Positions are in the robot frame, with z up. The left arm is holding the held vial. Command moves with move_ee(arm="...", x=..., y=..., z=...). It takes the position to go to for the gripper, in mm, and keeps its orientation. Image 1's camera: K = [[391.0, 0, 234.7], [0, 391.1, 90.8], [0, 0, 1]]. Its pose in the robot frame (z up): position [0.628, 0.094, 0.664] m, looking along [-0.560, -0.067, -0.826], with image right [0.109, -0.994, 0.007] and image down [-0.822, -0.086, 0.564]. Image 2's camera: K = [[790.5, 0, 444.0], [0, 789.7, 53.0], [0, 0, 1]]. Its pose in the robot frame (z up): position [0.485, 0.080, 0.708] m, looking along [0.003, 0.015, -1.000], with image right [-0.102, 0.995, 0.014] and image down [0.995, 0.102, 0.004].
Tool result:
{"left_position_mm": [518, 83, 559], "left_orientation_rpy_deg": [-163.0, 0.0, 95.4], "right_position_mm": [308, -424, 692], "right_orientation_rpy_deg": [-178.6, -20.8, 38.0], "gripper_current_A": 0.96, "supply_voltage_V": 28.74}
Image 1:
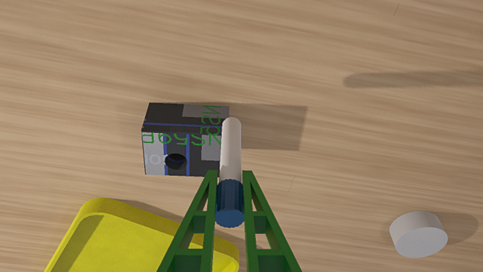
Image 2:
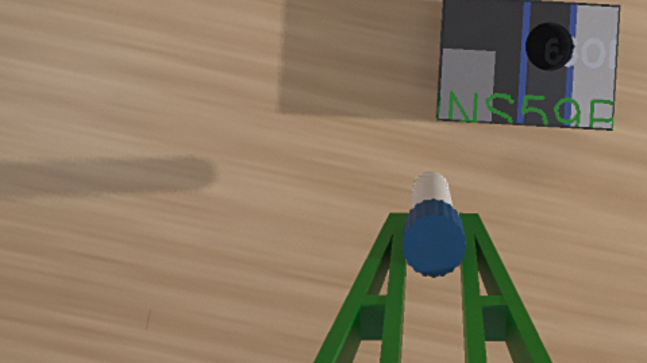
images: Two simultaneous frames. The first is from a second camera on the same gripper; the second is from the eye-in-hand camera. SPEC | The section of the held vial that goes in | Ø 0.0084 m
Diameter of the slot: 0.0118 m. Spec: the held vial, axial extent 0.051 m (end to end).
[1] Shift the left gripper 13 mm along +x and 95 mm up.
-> move_ee(arm="left", x=531, y=83, z=654)
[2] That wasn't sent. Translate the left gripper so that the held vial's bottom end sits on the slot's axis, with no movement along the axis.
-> move_ee(arm="left", x=483, y=108, z=559)
